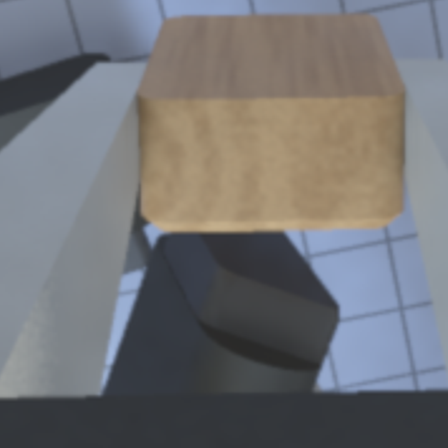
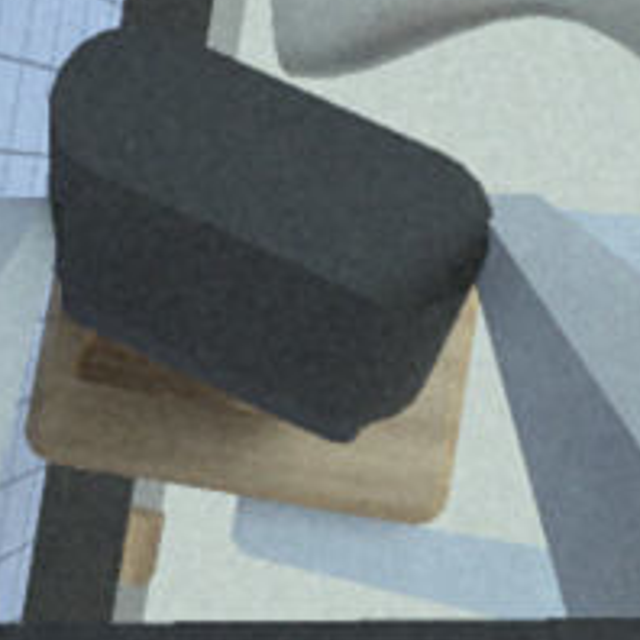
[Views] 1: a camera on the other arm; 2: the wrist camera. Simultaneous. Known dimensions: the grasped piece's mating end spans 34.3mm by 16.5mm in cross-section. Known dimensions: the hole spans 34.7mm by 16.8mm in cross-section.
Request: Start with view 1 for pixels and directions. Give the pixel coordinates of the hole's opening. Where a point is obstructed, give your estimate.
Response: (252, 165)
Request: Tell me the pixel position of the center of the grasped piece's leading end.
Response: (253, 247)
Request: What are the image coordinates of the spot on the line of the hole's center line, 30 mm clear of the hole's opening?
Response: (255, 374)
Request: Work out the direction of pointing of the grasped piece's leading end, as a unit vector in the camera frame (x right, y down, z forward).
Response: [0.34, -0.92, -0.19]
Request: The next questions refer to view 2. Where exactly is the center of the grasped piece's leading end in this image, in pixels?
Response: (233, 323)
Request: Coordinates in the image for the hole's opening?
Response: (233, 333)
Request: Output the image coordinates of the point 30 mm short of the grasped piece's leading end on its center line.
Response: (265, 186)
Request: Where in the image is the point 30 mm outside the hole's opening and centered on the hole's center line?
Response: (231, 305)
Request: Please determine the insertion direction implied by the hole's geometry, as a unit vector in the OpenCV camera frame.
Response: [-0.02, 0.13, 0.99]
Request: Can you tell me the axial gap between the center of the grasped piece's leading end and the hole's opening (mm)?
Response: 11.4 mm
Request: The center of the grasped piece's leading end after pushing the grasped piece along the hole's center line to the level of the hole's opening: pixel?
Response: (234, 333)
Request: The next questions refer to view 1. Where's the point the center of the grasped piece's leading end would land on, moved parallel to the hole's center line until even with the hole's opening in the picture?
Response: (251, 165)
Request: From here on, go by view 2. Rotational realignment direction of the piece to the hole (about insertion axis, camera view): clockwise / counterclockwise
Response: counterclockwise
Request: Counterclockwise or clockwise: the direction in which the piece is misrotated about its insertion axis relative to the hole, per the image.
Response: clockwise
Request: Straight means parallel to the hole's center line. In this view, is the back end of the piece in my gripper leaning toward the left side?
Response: No
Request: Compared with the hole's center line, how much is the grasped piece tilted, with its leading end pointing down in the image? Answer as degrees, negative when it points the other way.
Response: 20
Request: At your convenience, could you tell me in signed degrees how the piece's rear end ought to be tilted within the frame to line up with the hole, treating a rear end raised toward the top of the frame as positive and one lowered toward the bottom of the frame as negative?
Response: -20°
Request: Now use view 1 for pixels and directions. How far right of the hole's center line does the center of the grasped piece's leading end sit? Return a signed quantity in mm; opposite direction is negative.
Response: 0.0
